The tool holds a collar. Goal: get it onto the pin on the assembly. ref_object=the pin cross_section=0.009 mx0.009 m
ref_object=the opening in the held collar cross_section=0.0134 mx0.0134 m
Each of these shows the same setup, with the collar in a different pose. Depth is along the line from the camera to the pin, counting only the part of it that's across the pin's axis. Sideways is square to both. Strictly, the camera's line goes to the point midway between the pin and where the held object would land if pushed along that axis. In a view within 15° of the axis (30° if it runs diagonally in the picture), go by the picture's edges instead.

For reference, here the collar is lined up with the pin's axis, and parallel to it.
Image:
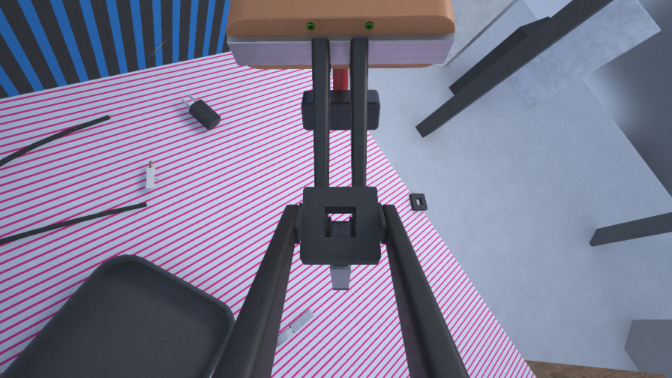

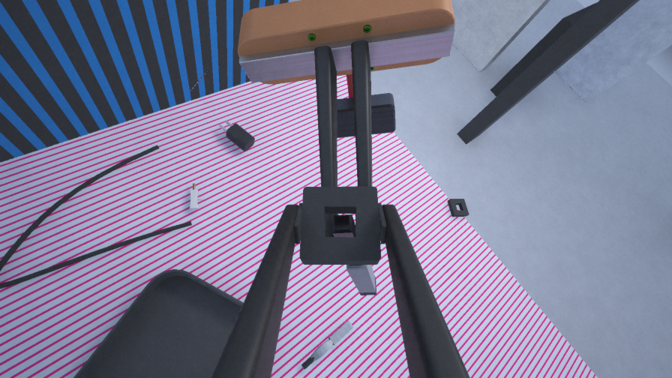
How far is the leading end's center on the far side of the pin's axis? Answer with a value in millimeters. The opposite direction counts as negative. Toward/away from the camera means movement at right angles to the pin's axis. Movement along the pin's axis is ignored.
-3.5
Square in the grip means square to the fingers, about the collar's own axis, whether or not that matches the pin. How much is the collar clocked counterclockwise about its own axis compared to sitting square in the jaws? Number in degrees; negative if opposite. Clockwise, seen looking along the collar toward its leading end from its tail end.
0
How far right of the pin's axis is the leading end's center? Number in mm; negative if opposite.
-1.6
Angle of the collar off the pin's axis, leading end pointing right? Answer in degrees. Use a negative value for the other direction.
-7

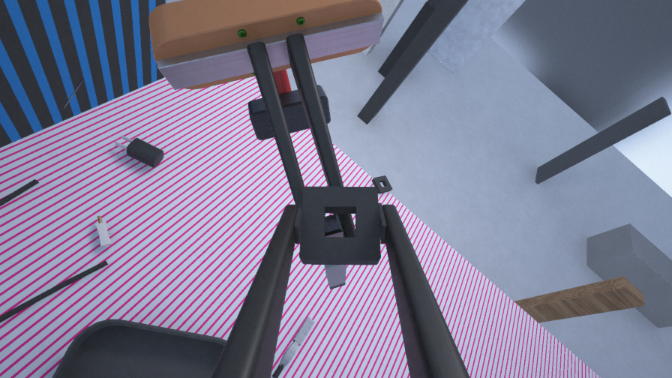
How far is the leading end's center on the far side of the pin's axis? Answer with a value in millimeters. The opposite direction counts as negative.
-2.1
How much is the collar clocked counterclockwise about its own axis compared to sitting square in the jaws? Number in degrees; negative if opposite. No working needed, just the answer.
0
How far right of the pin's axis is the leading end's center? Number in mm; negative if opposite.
4.2
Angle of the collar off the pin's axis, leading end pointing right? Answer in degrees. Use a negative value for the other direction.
0

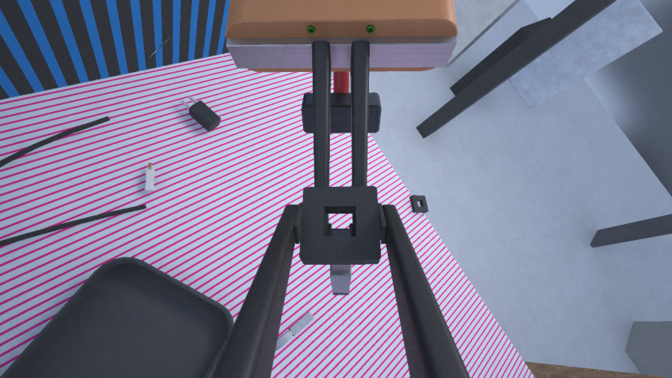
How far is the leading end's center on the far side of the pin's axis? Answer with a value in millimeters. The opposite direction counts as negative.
3.7
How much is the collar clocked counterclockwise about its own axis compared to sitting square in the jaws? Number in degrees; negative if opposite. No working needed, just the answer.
0
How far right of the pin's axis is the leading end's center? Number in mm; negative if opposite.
0.1
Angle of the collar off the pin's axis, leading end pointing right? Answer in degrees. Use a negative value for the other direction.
1

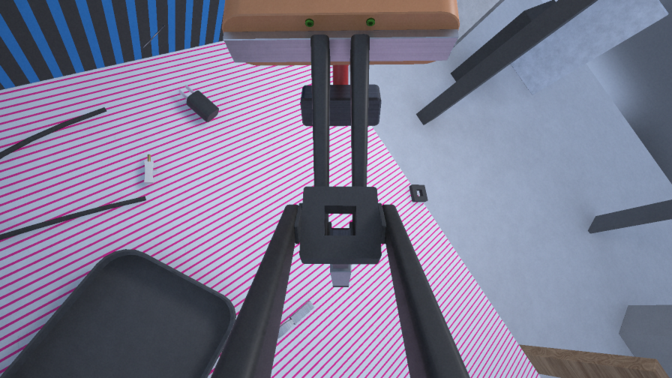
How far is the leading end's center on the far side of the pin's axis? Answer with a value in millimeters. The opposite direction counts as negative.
3.5
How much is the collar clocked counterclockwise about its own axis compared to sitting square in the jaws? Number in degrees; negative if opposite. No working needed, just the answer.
0
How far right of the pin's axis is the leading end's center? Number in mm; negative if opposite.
-0.1
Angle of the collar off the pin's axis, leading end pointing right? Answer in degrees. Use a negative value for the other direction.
-1

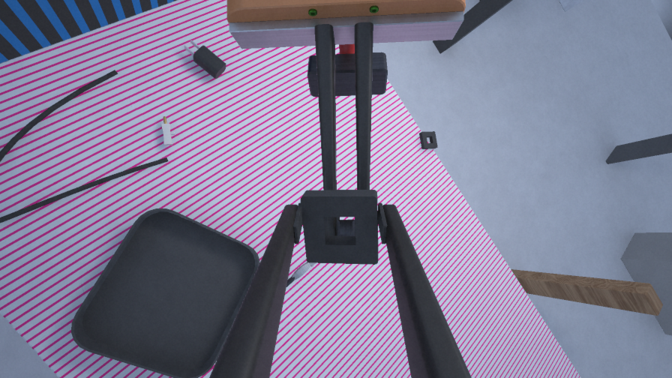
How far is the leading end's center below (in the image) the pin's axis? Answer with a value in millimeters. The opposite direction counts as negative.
-1.0
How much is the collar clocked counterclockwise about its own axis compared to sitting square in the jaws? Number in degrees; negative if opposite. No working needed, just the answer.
3
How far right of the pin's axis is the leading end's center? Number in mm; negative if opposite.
-1.3
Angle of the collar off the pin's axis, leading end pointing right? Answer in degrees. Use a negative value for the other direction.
5

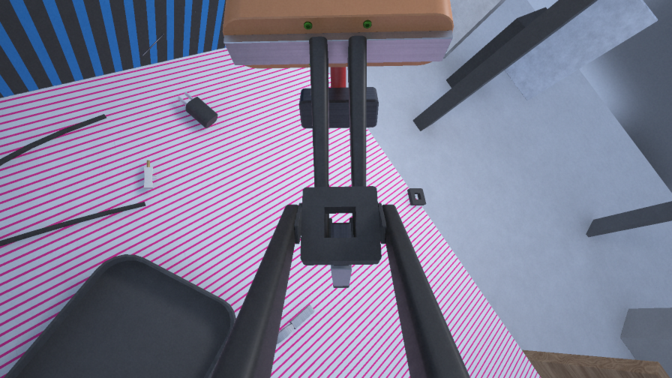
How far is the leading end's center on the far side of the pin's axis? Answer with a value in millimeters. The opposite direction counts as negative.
0.6
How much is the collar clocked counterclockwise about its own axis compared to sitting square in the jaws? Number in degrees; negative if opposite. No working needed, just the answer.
1
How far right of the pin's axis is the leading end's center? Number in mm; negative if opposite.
-0.4
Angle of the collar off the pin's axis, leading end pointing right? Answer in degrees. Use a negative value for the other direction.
0

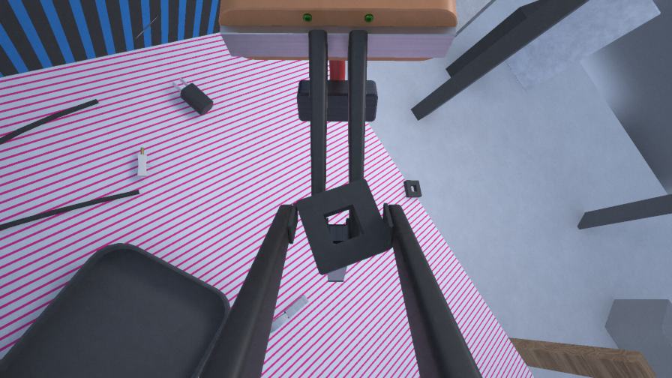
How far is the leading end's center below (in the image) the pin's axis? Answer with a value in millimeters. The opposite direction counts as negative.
-2.2
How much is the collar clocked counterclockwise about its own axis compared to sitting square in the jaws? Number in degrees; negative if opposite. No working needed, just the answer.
20
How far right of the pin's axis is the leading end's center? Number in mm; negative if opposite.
2.2
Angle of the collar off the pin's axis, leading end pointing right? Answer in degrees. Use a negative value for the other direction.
-2
